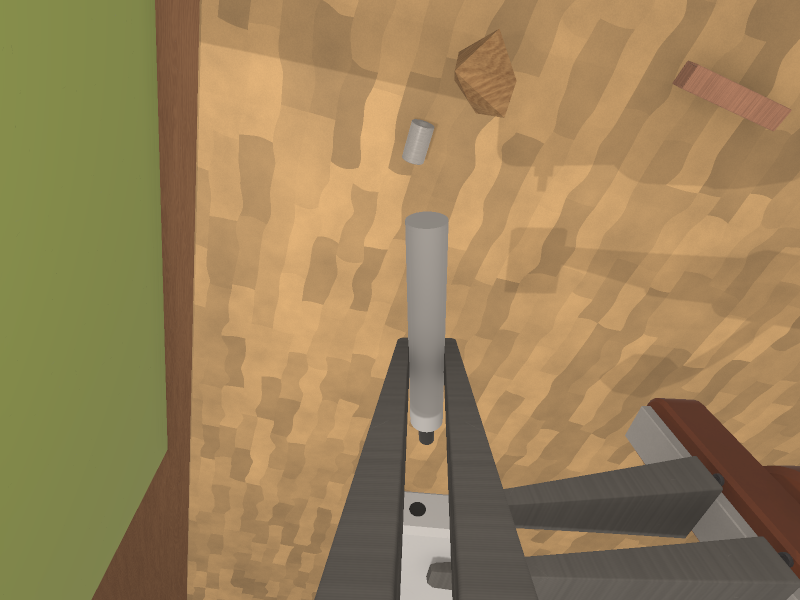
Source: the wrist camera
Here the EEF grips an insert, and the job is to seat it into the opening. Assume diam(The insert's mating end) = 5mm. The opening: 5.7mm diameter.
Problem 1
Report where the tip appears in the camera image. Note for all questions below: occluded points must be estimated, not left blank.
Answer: (426, 439)
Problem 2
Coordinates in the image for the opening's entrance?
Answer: (417, 509)
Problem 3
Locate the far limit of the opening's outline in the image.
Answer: (417, 501)
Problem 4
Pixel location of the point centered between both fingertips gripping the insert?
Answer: (426, 347)
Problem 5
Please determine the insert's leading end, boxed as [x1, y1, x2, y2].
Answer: [418, 433, 434, 445]
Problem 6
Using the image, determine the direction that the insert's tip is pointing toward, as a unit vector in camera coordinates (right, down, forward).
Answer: [0.03, 0.83, 0.55]
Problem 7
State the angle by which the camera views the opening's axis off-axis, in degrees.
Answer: 37
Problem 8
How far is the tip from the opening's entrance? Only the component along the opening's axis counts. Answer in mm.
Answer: 24 mm
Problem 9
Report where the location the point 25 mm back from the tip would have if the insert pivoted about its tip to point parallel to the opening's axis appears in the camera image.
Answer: (429, 378)
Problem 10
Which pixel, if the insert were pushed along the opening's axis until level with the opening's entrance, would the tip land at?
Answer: (423, 489)
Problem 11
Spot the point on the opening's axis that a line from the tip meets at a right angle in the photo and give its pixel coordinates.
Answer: (419, 457)
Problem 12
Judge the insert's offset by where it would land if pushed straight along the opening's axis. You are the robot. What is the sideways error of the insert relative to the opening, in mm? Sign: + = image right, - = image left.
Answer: +2 mm
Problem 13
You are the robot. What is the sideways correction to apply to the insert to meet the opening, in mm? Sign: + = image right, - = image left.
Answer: -2 mm
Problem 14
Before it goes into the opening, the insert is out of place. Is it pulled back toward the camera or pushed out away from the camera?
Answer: Pushed out
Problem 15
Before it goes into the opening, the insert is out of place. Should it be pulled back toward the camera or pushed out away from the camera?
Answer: Pulled back
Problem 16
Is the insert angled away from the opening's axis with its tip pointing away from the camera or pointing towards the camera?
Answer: away
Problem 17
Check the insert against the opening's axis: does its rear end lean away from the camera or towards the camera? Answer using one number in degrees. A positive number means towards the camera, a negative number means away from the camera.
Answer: +4
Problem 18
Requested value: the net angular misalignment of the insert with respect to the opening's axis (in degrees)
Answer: 5
